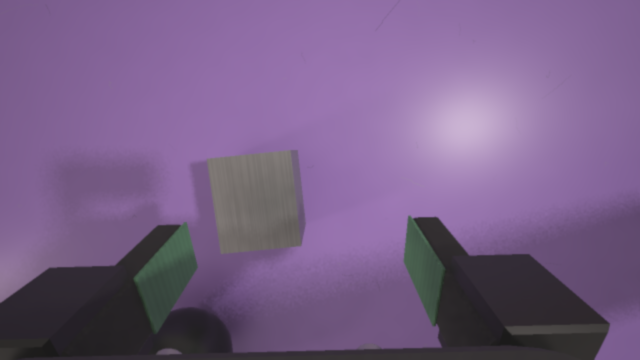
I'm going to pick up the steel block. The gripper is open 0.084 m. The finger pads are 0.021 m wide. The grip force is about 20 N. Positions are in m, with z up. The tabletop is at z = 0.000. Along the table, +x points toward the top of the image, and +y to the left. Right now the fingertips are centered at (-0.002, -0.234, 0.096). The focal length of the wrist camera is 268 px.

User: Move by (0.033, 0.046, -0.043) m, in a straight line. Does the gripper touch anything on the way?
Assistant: No

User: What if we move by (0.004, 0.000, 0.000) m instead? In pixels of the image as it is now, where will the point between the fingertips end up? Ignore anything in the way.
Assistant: (298, 232)

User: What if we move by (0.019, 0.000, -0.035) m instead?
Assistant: (305, 184)

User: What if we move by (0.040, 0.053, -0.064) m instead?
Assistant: (220, 142)

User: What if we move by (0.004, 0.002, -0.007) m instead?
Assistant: (295, 227)
